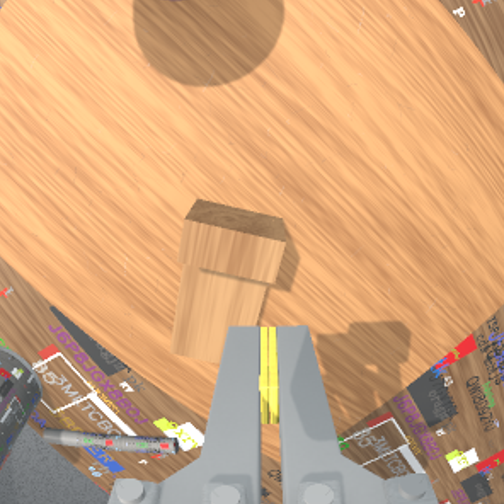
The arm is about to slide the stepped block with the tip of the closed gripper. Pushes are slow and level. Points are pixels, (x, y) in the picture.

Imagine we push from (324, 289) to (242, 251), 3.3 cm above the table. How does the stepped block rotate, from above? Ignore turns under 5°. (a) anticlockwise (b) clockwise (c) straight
a
